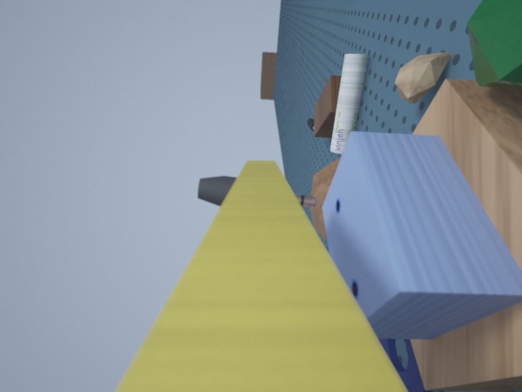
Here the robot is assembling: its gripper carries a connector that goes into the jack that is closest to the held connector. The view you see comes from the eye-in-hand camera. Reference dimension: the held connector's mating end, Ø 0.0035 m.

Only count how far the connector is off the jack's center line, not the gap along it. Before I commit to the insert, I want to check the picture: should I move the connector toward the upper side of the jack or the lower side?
Move it toward the lower side in the picture.

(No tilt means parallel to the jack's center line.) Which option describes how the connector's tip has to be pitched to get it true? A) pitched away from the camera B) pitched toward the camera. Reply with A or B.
B

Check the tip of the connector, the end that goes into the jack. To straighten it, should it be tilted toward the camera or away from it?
Toward the camera

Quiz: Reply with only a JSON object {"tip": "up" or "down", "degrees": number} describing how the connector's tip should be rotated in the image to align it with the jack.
{"tip": "up", "degrees": 4}
